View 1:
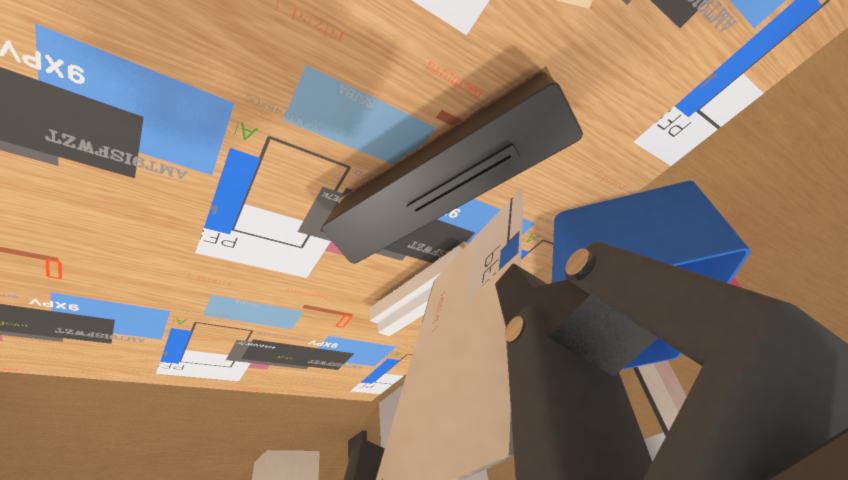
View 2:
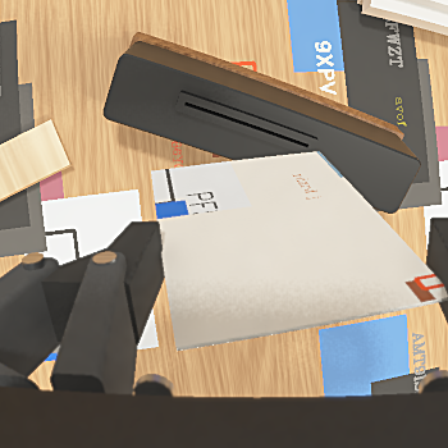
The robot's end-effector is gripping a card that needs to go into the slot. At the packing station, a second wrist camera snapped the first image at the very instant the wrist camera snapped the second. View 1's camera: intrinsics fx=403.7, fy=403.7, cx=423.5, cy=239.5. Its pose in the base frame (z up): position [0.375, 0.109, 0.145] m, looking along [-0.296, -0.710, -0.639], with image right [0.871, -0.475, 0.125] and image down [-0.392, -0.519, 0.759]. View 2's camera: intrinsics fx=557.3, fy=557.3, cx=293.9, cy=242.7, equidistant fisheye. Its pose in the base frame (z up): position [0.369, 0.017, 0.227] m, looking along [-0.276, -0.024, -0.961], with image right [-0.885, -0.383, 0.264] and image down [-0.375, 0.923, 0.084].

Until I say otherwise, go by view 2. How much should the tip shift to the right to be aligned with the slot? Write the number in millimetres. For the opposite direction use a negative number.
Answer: 4.9
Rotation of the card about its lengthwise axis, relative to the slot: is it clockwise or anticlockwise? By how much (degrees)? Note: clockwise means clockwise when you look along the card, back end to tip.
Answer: anticlockwise, 23.1 degrees
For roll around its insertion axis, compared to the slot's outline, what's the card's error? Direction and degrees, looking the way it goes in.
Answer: Counterclockwise 23.1°
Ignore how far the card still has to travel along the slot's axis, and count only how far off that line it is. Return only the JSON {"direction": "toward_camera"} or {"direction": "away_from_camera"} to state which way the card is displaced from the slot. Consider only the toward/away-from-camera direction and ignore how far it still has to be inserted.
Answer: {"direction": "toward_camera"}
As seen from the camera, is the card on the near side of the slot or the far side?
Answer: near
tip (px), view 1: (473, 239)
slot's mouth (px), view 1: (460, 184)
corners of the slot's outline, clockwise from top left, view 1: (415, 209), (508, 155), (510, 158), (417, 211)
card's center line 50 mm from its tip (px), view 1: (452, 349)
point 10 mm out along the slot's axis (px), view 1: (459, 192)
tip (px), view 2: (236, 161)
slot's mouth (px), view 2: (247, 124)
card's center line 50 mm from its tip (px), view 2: (275, 233)
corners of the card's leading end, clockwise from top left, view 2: (155, 170), (314, 151), (314, 154), (155, 173)
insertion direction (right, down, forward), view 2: [-0.11, -0.48, 0.87]
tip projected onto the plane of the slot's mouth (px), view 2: (234, 112)
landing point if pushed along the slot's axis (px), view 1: (476, 183)
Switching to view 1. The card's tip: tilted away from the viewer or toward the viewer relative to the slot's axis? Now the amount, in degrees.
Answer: toward, 8.0 degrees
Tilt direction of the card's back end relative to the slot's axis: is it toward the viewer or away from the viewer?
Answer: away
